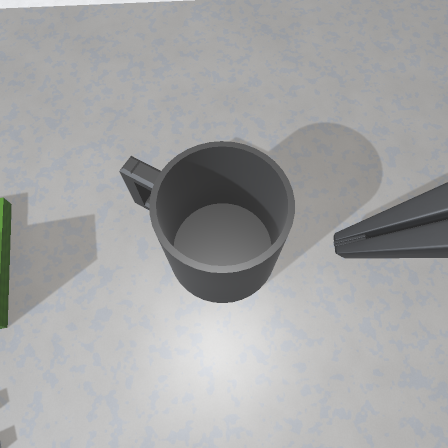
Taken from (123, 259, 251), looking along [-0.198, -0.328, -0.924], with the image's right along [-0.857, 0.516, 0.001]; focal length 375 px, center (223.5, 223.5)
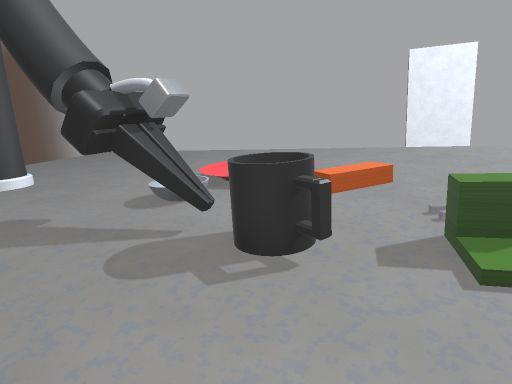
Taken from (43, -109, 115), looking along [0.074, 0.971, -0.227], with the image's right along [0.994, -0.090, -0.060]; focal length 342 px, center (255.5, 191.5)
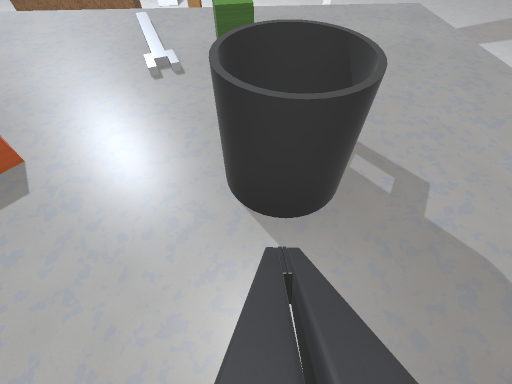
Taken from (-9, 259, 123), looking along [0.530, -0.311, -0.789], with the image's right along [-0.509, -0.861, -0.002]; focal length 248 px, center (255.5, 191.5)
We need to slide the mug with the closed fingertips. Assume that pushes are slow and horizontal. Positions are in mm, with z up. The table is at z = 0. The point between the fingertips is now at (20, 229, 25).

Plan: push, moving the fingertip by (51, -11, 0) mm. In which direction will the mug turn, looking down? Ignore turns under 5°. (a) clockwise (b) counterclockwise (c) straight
a

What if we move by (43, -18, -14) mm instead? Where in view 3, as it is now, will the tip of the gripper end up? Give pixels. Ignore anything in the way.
(263, 193)

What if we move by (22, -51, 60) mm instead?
(386, 58)

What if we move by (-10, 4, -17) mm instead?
(283, 297)

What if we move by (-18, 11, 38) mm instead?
(299, 278)
